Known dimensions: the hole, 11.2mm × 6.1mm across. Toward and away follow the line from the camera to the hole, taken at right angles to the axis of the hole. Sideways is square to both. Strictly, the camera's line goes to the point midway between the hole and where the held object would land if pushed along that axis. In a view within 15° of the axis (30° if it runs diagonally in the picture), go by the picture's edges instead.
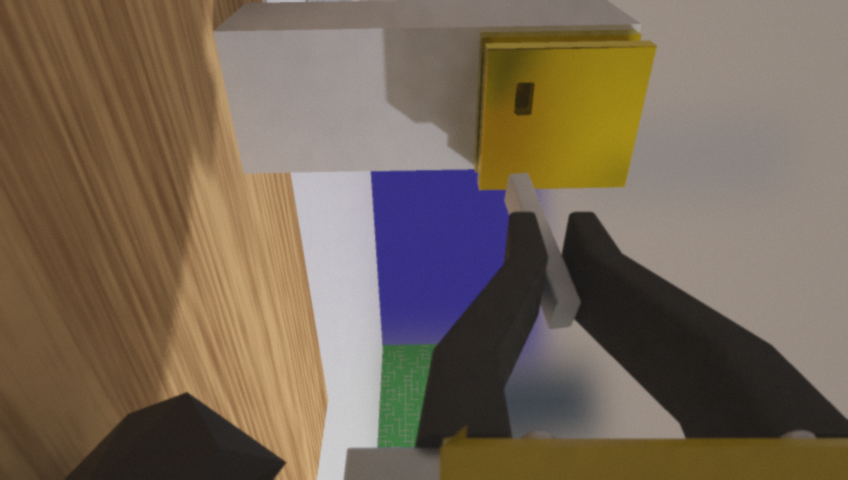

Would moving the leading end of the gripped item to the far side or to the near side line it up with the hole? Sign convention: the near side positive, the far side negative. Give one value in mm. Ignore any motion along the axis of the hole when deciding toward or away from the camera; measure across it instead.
8
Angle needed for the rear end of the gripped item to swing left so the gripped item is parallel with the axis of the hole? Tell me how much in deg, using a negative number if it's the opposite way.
0
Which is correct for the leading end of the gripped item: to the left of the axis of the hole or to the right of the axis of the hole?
left
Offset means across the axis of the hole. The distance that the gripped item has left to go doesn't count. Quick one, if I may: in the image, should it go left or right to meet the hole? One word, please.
right
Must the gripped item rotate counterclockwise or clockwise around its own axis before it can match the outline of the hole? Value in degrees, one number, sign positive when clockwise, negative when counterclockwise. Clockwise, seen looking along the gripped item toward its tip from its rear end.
-1
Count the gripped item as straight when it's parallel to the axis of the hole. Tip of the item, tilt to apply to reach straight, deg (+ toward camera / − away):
-14°
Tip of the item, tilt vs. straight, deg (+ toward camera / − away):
14°
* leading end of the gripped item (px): (516, 188)
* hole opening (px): (524, 99)
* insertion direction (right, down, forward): [-0.02, -0.56, 0.83]
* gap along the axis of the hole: 38 mm
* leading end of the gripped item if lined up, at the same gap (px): (548, 148)
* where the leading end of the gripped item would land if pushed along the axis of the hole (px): (498, 133)
